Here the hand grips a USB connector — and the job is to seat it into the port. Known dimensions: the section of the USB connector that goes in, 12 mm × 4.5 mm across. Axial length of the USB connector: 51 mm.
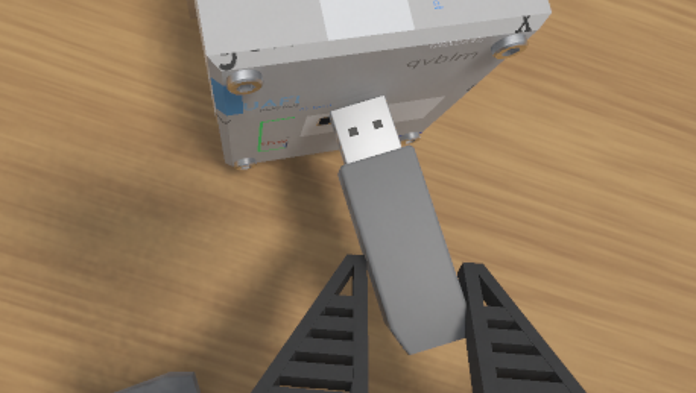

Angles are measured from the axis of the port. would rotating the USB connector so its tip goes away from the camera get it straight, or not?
yes
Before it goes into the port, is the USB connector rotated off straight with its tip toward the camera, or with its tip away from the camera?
It's rotated with its tip toward the camera.
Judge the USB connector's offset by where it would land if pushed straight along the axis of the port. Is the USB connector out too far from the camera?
No
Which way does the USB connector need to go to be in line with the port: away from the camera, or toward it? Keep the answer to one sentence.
It needs to go away from the camera.
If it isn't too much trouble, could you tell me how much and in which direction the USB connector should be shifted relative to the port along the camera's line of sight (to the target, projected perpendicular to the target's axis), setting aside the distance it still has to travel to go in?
9.5 mm away from the camera
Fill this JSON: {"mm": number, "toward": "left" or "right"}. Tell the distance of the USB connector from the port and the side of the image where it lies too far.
{"mm": 2.9, "toward": "right"}
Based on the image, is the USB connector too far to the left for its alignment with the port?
No
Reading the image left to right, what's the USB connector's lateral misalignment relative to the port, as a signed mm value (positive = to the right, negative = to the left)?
+2.9 mm
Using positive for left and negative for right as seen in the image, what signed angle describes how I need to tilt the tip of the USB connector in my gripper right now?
-5.3°
